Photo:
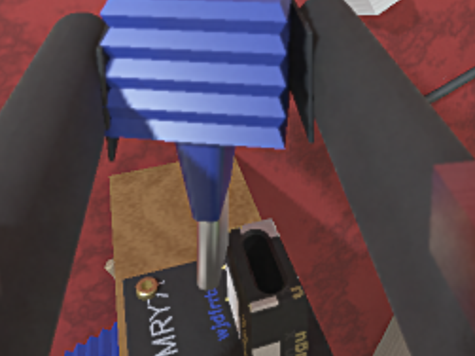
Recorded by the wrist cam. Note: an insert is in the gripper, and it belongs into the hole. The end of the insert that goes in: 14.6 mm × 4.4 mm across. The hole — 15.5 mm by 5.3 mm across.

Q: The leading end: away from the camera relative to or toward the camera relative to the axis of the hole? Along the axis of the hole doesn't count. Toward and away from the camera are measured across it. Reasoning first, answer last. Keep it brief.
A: Leading end at [212, 265], hole at [262, 259]
Gap along the axis ≈ 1.1 mm
Pushed straight in, it lands at [213, 269]
Its miss has a component of 7.1 px toward the camera
Scale that way ≈ 4.01 px/mm
Offset = 7.1 / 4.01 = 1.8 mm
Answer: toward
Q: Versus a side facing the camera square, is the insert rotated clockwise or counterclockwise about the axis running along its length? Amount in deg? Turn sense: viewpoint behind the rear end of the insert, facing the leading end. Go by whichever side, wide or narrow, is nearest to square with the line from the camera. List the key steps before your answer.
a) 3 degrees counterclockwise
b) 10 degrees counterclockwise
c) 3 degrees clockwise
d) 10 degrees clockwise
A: Across its leading end, its midline runs from [202, 264] to [223, 266]
Square to the camera, that would run from [202, 265] to [223, 264]
So it's rolled about 10° clockwise
Answer: d
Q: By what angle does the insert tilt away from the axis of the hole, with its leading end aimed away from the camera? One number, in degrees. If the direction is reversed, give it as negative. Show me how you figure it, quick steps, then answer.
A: If it were straight, the insert would be seen about 46° from end-on
It's seen about 53° from end-on
Its rear end leans 53 - 46 = 7° away from the camera, so its leading end points toward the camera
Answer: -7
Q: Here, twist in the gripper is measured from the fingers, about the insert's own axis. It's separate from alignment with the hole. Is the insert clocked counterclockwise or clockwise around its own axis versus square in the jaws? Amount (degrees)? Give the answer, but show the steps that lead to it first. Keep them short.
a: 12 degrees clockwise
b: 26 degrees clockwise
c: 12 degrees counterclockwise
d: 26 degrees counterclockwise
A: Across its leading end, its midline runs from [202, 264] to [223, 266]
Square in the fingers, that would run from [202, 265] to [223, 264]
So it's rolled about 12° clockwise
Answer: a
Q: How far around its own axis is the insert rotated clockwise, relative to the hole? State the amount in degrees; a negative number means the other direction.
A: 23
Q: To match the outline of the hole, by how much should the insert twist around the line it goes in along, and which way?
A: Anticlockwise, 23°.
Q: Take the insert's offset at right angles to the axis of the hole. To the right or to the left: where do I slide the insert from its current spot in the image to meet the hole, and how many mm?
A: To the right, 10.1 mm
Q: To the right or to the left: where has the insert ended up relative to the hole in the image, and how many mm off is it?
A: To the left, 10.1 mm
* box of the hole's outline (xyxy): [243, 231, 283, 290]
